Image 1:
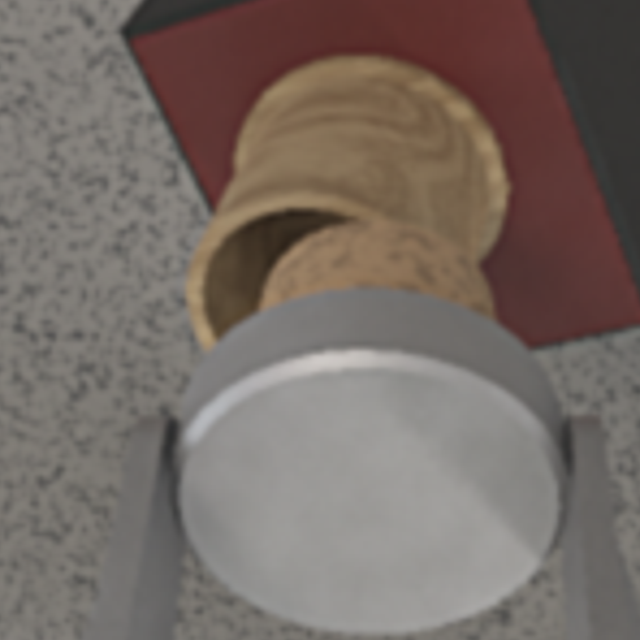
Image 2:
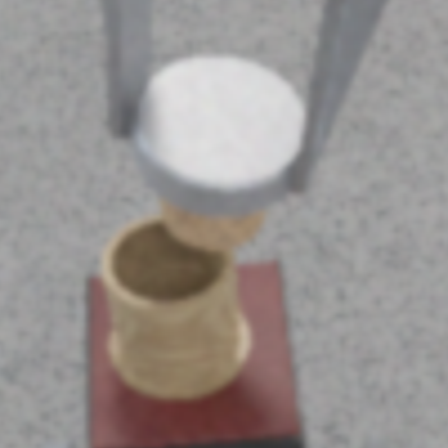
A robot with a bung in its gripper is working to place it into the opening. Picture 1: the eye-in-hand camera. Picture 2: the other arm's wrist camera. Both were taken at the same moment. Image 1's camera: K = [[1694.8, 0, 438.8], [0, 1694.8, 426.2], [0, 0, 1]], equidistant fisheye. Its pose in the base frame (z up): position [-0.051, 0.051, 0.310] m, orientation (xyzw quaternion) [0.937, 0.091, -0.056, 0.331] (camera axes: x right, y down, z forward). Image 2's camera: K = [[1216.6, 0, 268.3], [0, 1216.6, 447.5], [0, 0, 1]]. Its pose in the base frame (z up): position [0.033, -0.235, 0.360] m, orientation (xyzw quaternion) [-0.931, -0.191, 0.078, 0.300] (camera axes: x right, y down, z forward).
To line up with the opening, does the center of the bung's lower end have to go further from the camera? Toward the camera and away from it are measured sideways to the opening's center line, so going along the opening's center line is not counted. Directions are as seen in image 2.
No

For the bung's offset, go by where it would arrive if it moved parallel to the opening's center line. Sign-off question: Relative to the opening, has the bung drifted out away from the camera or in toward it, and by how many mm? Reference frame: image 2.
Out away from the camera, 4 mm

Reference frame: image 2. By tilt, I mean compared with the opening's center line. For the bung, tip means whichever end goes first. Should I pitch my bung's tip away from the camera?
No.

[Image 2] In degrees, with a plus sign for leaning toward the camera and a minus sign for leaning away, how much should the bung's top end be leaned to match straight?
-7.8°

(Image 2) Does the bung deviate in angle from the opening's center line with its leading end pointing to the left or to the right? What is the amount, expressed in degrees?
7.0 degrees left
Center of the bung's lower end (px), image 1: [377, 314]
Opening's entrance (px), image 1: [318, 311]
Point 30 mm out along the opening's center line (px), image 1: [251, 480]
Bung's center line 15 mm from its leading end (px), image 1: [373, 411]
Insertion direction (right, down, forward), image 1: [0.16, -0.61, 0.77]
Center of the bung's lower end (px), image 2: [212, 208]
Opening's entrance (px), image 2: [168, 259]
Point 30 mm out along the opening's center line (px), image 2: [154, 158]
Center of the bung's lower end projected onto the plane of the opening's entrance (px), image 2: [216, 242]
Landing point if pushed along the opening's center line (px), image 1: [396, 259]

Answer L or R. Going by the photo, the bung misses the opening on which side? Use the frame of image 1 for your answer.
R

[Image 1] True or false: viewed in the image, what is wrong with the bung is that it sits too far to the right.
True
